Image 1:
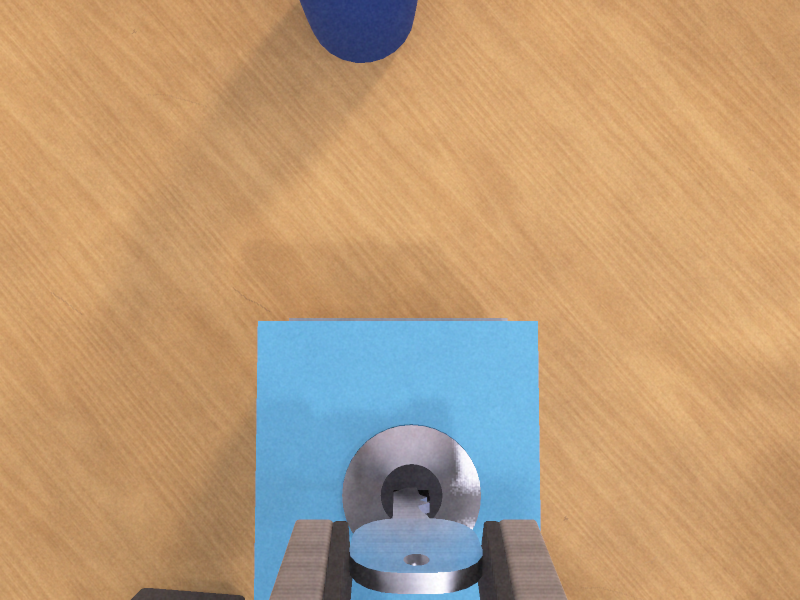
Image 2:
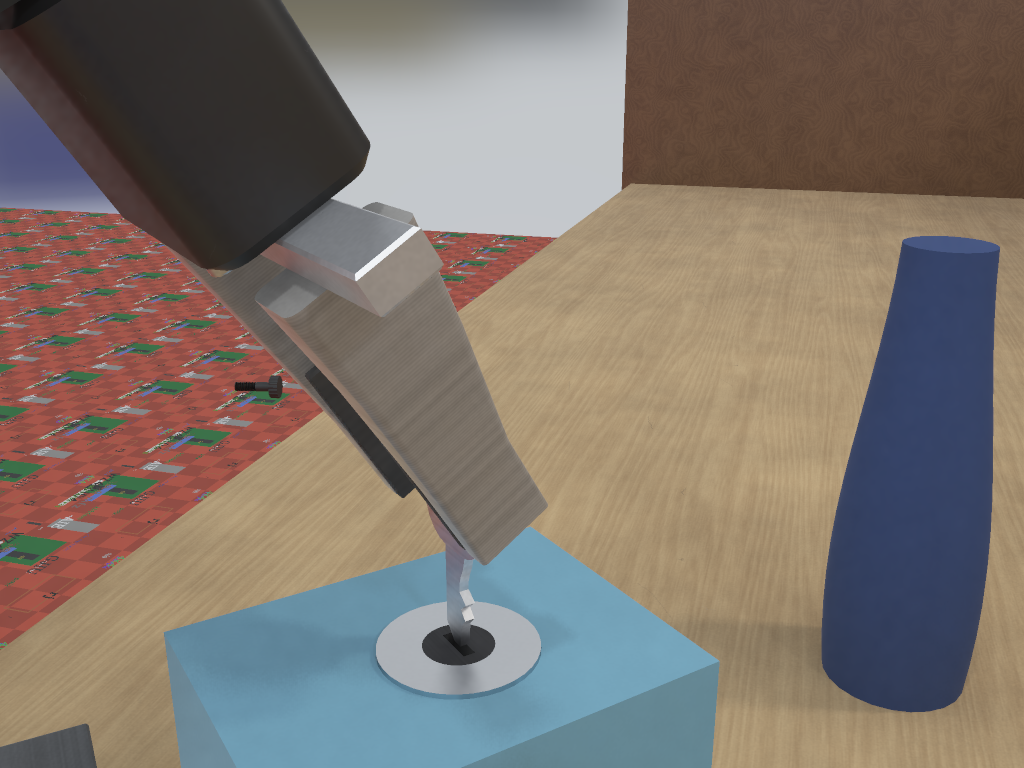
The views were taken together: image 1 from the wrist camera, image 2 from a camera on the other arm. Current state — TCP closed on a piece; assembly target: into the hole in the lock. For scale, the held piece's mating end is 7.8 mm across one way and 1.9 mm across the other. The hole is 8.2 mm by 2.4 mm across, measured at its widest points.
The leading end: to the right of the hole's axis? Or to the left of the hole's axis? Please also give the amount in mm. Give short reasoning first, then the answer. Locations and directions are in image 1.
Leading end at (411, 492), hole at (411, 495)
Gap along the axis ≈ 0.2 mm
Pushed straight in, it lands at (411, 491)
Its miss has a component of 0.1 px to the left
Scale that way ≈ 4.48 px/mm
Offset = 0.1 / 4.48 = 0.0 mm
So: 0.0 mm
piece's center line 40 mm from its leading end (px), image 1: (417, 580)
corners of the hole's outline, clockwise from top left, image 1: (393, 489), (430, 489), (430, 500), (393, 500)
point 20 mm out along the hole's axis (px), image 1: (414, 530)
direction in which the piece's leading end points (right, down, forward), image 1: [0.00, 0.05, 1.00]
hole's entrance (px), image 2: (458, 644)
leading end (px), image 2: (461, 642)
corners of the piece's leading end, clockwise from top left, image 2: (454, 640), (463, 637), (469, 643), (460, 646)
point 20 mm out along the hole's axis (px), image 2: (456, 549)
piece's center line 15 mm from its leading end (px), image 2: (460, 571)
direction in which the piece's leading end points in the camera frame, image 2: [0.00, 0.95, 0.32]
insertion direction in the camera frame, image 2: [0.00, 0.95, 0.32]
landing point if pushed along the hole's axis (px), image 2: (462, 642)
